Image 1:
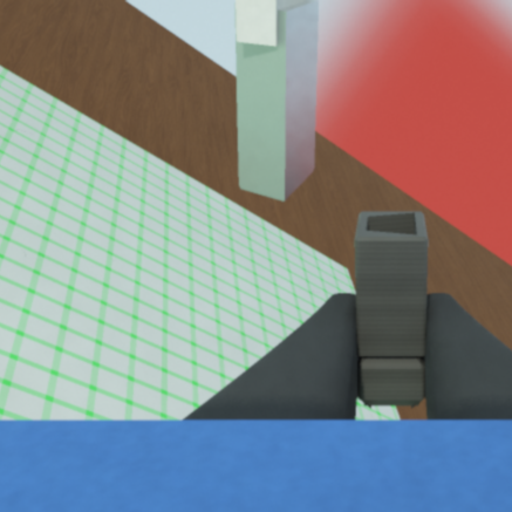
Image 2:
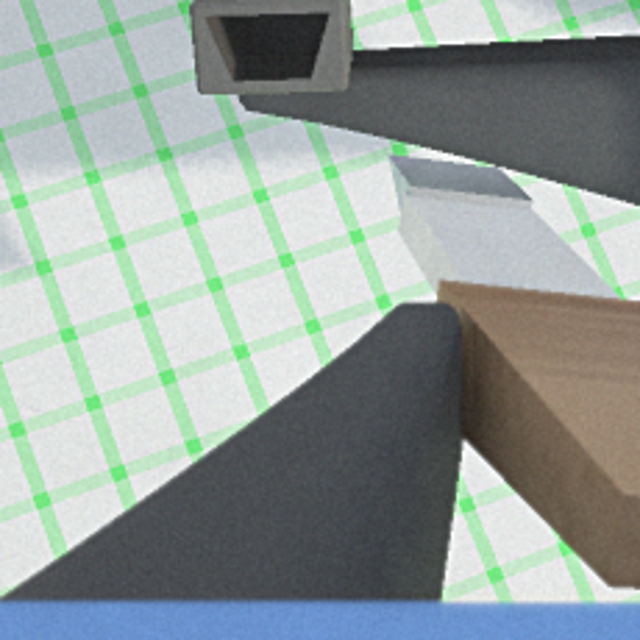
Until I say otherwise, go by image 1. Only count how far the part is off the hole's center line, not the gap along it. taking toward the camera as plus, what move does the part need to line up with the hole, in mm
-14.9 mm
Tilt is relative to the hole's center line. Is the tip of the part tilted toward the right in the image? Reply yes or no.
no
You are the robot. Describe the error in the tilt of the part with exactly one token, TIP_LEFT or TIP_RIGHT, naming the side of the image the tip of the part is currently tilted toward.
TIP_LEFT
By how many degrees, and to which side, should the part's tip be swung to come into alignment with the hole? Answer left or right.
4 degrees, right
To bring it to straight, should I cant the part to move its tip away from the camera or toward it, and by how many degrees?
Tip toward the camera, 7°
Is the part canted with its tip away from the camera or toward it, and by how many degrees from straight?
Tip away from the camera, 7°
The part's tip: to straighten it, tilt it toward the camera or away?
Toward, by 7°.
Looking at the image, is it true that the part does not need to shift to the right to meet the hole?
No
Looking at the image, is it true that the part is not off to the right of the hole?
Yes
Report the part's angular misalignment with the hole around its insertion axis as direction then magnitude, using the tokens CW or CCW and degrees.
CW 10
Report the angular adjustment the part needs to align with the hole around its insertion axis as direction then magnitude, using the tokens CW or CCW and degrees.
CCW 10
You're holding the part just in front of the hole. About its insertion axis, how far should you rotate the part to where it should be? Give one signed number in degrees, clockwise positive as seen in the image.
-10°
